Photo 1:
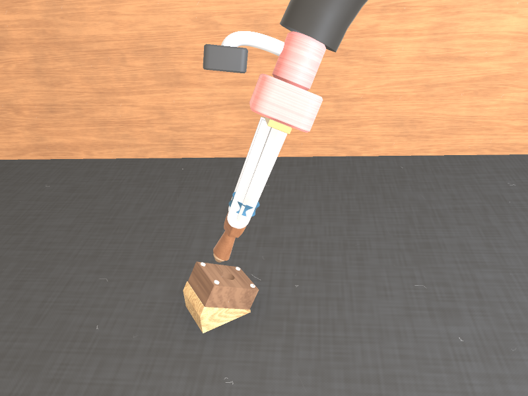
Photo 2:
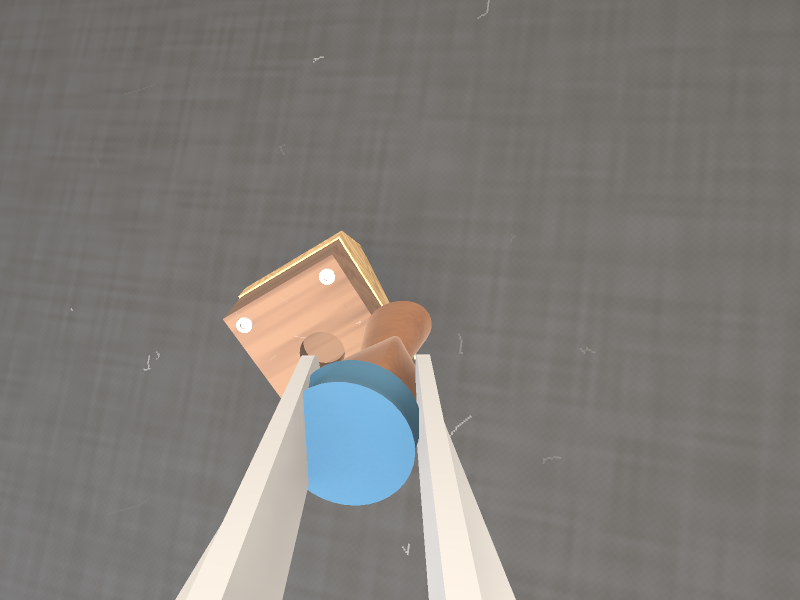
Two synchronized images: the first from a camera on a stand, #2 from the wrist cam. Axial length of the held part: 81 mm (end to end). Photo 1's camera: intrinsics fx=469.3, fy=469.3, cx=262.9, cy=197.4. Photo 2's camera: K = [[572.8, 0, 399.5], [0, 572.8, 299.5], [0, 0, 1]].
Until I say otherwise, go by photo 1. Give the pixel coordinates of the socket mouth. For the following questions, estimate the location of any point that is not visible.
[227, 275]

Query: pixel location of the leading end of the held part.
[218, 260]

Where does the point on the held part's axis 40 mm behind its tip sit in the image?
[231, 231]

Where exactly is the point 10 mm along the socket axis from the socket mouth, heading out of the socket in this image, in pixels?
[231, 267]

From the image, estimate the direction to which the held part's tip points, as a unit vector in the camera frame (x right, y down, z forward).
[-0.40, 0.83, 0.38]

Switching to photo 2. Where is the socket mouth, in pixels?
[322, 352]

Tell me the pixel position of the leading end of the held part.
[401, 319]

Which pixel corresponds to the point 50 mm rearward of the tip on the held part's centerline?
[373, 383]

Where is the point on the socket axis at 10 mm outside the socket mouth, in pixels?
[318, 364]

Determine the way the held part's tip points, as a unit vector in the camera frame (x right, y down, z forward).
[0.15, -0.31, 0.94]

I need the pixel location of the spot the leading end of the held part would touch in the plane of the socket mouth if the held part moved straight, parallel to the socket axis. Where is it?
[401, 318]

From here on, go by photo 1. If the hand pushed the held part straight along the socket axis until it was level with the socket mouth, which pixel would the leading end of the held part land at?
[218, 260]

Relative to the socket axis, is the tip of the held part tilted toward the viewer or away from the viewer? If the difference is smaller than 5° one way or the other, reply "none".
away

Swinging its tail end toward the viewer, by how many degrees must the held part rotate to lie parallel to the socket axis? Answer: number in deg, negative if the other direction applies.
-10

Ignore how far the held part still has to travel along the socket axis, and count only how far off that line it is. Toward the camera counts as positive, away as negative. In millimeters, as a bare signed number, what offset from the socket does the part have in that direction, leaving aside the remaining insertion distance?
-26.5

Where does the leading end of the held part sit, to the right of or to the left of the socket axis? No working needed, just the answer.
left

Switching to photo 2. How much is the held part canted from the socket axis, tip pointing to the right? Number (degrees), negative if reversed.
10

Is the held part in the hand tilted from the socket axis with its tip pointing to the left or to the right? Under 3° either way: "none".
right

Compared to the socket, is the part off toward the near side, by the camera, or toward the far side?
Toward the near side, 16.7 mm.
